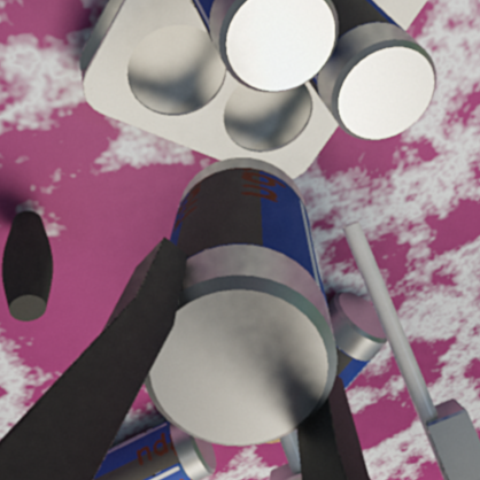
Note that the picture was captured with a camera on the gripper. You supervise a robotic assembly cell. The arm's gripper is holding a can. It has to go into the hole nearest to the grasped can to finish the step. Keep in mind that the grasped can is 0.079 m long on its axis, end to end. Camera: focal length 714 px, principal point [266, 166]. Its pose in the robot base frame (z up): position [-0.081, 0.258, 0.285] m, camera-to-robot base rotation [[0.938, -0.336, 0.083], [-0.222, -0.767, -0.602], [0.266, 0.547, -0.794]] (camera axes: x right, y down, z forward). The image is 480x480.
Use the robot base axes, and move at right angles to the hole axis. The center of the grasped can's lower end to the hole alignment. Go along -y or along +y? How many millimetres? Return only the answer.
5 mm +y
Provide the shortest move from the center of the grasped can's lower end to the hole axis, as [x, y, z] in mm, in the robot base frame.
[-2.8, 5.0, 0.0]
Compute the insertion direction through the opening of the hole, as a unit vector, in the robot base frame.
[0.00, 0.00, -1.00]
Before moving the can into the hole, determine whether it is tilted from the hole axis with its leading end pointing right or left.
right
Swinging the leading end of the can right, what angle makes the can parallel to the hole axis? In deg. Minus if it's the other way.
-8
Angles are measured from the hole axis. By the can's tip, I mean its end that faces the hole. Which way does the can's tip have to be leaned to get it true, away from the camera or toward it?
Toward
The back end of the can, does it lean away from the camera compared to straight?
No
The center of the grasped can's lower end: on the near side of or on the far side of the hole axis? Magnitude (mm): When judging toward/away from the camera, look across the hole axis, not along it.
5 mm to the far side
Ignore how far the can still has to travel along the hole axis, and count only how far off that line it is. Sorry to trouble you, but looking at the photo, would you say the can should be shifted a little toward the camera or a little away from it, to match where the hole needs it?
toward
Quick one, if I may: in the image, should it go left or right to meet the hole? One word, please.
left
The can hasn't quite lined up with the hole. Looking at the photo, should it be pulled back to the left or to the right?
It should be pulled back to the left.
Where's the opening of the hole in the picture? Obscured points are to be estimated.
[177, 72]
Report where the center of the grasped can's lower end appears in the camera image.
[242, 216]
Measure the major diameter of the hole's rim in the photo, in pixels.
100
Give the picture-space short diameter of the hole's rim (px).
89
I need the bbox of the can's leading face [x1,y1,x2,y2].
[185, 162, 299, 268]
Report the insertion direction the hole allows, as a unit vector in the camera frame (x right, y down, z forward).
[-0.27, -0.55, 0.79]
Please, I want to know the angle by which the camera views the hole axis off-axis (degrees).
28
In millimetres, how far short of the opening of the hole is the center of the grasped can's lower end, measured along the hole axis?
88 mm
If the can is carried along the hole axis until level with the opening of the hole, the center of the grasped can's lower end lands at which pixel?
[188, 80]
